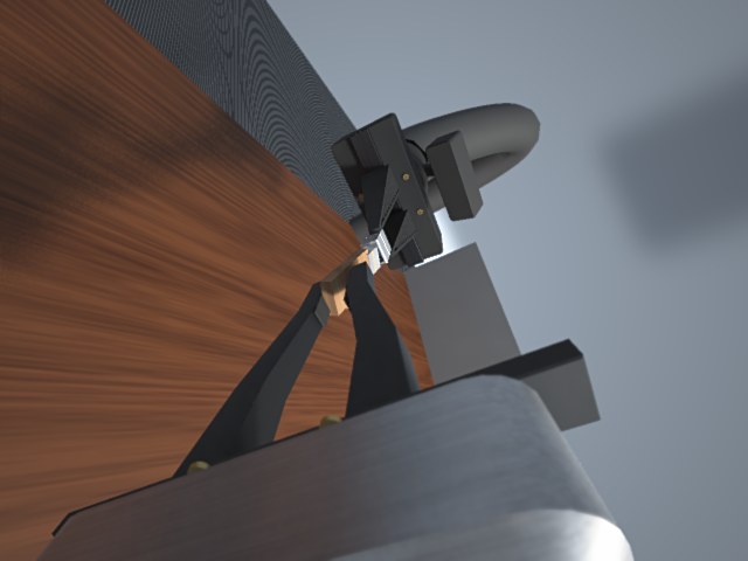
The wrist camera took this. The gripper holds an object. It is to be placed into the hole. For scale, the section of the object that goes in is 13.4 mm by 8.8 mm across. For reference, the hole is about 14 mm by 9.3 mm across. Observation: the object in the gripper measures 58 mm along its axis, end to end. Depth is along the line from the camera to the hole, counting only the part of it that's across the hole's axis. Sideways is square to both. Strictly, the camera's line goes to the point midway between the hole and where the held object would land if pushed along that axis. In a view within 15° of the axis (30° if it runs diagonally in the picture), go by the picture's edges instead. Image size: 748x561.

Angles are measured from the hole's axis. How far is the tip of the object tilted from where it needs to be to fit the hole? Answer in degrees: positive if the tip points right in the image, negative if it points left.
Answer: +12°

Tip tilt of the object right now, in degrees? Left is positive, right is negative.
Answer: -12°

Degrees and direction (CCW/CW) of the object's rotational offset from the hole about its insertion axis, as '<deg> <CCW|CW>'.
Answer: 14 CW

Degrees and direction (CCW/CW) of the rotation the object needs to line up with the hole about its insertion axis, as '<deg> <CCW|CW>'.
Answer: 14 CCW

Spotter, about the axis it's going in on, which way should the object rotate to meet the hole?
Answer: Counterclockwise

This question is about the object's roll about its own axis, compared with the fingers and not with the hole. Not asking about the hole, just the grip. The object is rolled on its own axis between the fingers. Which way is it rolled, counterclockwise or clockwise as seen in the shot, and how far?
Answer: Clockwise, 17°

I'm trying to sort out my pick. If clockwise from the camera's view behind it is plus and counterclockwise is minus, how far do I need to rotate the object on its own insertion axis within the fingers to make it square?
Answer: -17°
